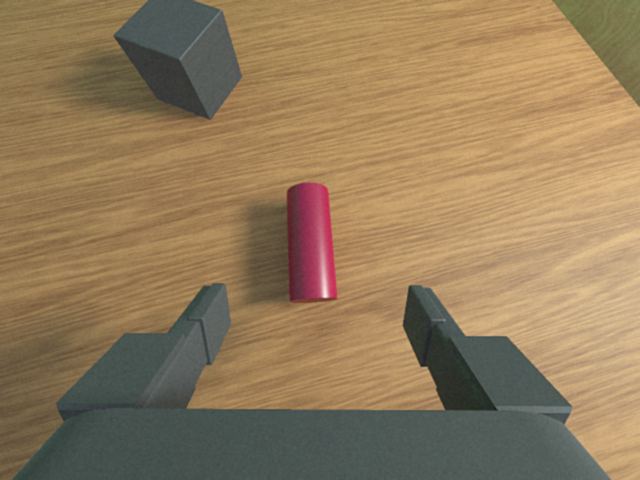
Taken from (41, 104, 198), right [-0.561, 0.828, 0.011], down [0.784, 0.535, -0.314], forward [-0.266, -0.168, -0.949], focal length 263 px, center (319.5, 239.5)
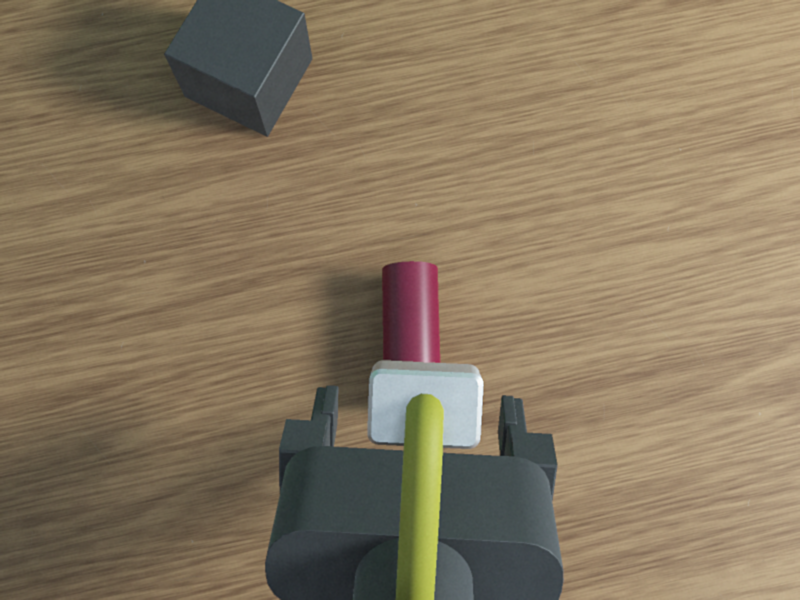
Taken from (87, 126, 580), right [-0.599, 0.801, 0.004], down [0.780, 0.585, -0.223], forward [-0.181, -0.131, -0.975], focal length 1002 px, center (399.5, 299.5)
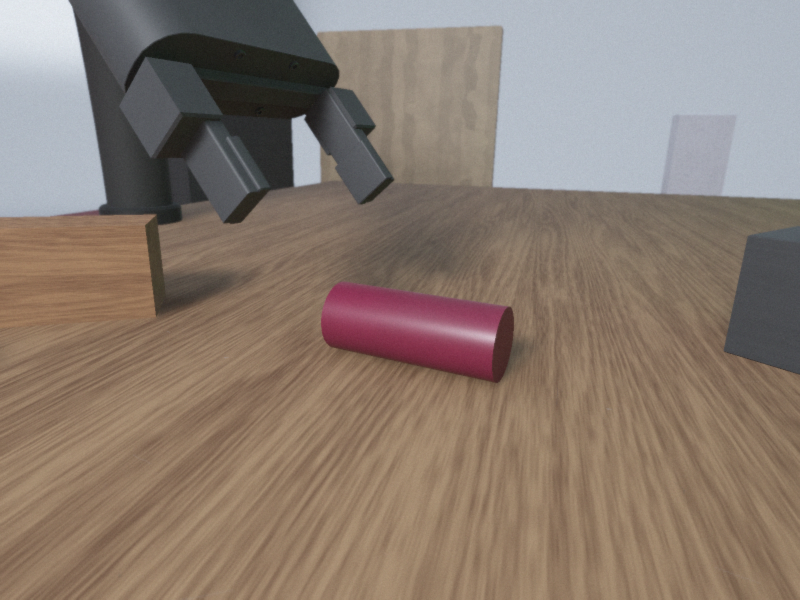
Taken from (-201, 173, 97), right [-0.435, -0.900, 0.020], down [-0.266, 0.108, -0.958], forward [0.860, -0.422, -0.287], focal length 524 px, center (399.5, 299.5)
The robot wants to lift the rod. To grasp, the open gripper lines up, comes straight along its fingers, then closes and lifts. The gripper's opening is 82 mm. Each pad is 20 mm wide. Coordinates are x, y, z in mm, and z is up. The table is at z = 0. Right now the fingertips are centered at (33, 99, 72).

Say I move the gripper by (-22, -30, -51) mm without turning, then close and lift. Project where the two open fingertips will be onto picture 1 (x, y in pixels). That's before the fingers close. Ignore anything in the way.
(239, 258) and (358, 259)

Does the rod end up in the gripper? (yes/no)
yes

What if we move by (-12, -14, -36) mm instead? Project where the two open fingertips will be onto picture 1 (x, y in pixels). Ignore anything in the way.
(243, 279) and (376, 280)

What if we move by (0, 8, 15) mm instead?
(232, 312) and (433, 314)

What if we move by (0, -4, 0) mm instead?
(222, 299) and (397, 300)

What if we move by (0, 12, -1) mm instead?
(249, 320) and (427, 321)
